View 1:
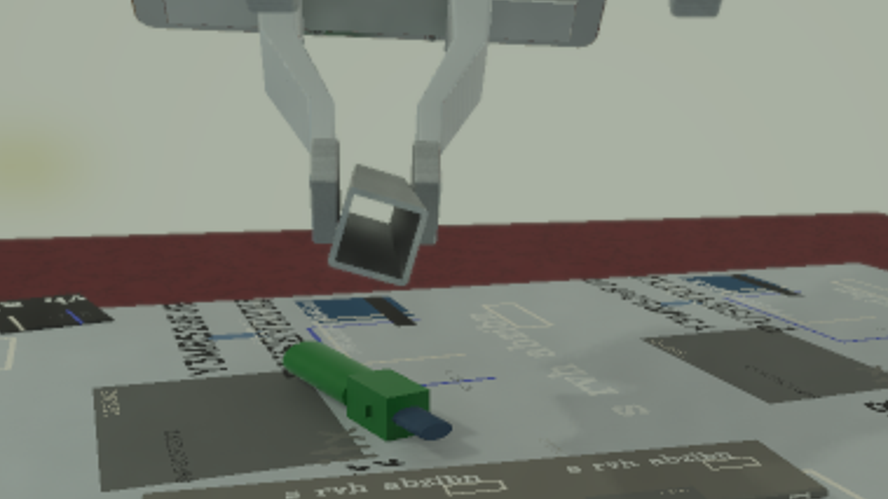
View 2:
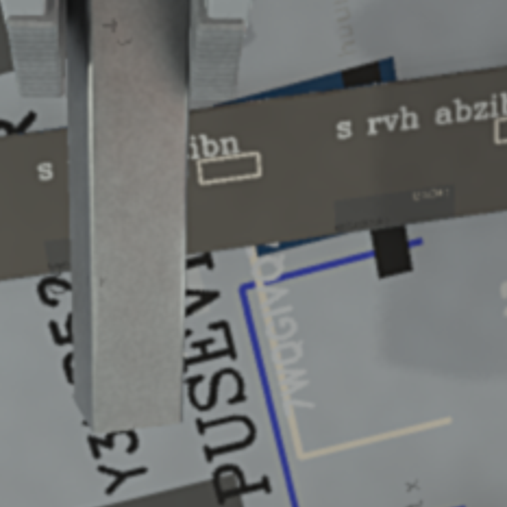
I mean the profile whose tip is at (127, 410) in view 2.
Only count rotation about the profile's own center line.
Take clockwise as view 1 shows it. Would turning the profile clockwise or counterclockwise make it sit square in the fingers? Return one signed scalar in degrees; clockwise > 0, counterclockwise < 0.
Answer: -16
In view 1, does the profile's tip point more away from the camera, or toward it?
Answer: Toward
